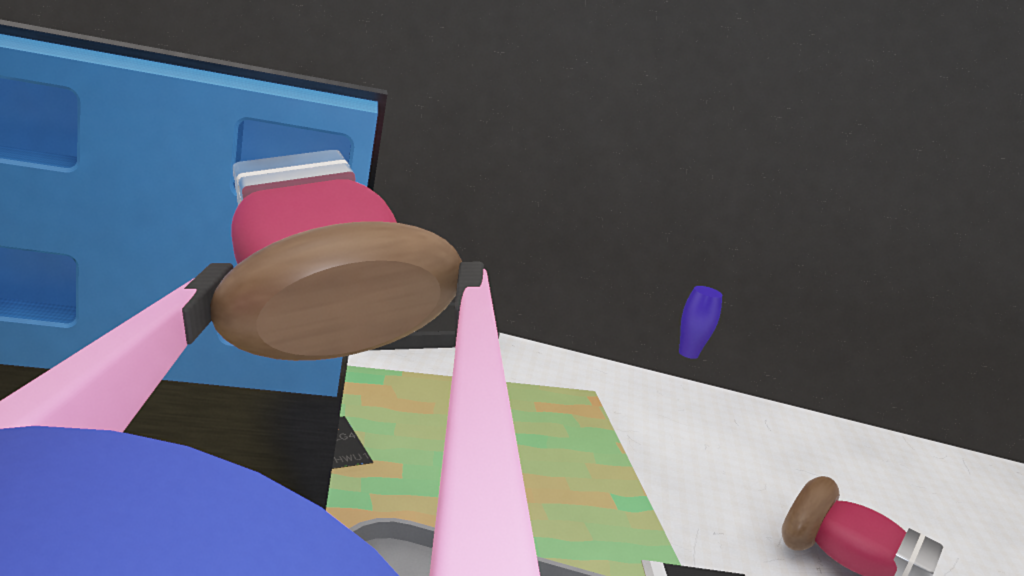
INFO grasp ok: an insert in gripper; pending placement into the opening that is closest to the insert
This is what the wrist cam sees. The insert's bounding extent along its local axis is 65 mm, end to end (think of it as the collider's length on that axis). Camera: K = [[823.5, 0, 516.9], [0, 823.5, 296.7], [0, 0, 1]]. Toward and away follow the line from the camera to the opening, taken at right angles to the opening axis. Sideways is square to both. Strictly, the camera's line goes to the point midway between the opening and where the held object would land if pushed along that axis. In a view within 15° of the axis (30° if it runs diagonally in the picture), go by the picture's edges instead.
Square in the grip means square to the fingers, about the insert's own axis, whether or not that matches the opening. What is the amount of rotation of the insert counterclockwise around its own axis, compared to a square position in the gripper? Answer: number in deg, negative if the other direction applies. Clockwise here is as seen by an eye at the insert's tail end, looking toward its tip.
-2.2

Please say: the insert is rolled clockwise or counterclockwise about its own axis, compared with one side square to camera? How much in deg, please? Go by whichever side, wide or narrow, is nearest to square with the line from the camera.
Clockwise, 18.3°

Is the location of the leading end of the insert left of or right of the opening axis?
Right

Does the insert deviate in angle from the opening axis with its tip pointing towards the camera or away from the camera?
Towards

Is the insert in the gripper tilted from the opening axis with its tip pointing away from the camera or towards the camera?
Towards

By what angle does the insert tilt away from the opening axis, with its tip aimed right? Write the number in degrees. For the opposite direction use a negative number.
-18.3

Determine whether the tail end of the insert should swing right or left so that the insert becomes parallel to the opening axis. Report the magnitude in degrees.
Left, 18.3°

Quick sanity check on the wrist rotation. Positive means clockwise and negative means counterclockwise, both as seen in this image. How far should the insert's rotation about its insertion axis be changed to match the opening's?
12.1°

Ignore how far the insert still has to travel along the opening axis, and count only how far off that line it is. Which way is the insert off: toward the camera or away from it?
Away from the camera, 1.8 mm.

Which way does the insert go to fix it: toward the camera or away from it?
Toward the camera, 1.8 mm.

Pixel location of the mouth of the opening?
(292, 166)

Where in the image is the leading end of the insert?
(289, 186)

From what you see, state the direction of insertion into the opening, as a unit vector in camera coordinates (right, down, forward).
[-0.16, -0.40, 0.90]

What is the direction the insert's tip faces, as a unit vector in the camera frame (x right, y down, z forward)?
[-0.42, -0.52, 0.75]

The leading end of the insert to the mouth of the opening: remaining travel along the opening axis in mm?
14.0 mm

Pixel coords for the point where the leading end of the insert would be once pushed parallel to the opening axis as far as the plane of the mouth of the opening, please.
(294, 173)

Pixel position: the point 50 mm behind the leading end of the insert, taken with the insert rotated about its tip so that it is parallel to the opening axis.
(270, 249)

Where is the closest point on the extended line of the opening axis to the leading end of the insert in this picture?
(287, 179)
